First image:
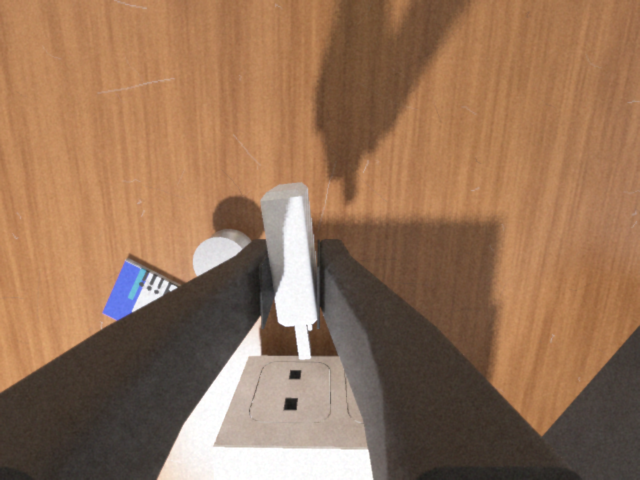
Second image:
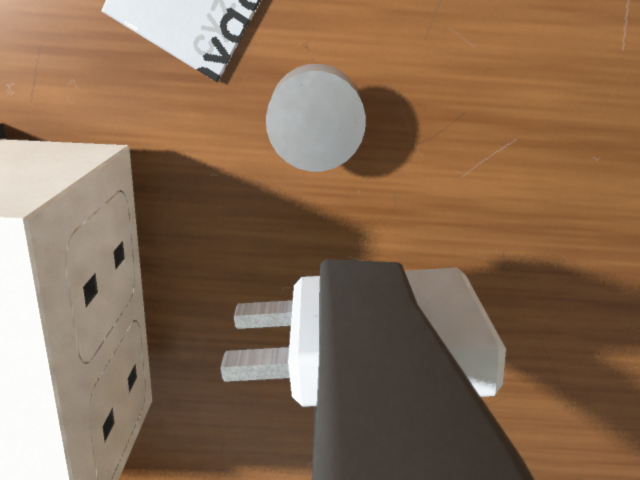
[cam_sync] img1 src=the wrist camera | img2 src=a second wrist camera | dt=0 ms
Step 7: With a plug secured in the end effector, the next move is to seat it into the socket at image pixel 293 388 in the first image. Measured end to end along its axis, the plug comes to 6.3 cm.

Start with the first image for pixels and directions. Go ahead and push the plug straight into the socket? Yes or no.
No. Tilt the plug's tail end 6.4 degrees to the right, pivoting on its leading end. Move the plug 6.4 mm to the left and 19.7 mm away from the viewer. Then push it straight in.
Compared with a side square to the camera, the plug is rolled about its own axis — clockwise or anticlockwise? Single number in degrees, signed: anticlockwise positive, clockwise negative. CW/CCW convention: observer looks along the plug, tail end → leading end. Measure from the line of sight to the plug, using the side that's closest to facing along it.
-6.0
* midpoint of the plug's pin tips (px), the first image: (306, 340)
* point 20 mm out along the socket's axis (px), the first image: (292, 351)
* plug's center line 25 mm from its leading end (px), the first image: (299, 283)
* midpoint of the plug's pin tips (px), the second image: (230, 339)
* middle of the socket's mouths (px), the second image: (105, 271)
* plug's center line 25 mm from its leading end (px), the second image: (329, 333)
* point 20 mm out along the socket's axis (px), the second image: (178, 274)
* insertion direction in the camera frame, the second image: [-1.00, -0.04, -0.02]
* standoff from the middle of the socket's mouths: 36.8 mm
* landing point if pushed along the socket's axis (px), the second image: (82, 333)
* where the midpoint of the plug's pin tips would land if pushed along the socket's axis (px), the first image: (307, 416)
